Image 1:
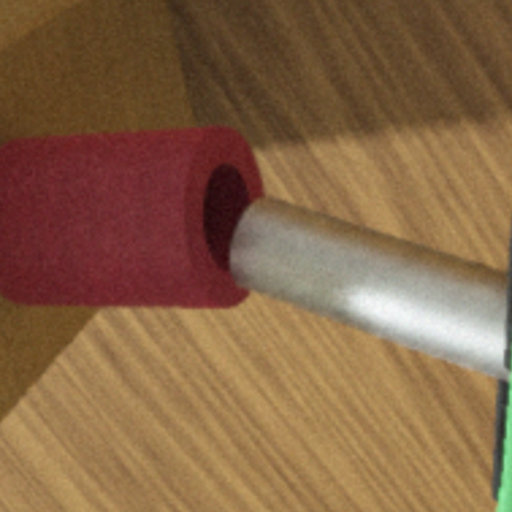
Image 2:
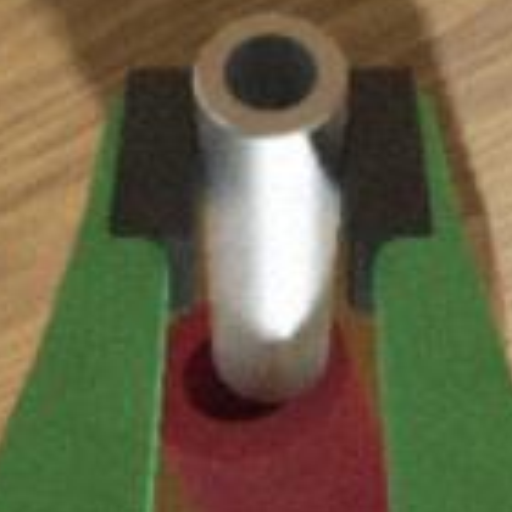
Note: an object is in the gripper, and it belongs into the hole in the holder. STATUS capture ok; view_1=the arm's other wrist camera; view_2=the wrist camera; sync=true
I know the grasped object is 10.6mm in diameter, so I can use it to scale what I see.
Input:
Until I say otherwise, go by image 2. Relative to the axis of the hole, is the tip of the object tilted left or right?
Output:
left

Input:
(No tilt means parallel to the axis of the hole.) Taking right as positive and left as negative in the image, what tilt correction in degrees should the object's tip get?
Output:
8°

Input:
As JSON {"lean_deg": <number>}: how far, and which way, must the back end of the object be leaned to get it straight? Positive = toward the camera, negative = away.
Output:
{"lean_deg": -16}

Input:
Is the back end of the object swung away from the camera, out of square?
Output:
No
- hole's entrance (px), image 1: (228, 217)
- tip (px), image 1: (257, 242)
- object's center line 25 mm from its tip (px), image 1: (460, 310)
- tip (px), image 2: (270, 349)
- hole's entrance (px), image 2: (243, 371)
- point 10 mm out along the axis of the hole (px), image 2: (216, 306)
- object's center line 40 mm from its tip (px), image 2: (270, 116)
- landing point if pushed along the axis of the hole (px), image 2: (277, 366)
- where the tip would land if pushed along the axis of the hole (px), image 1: (235, 242)
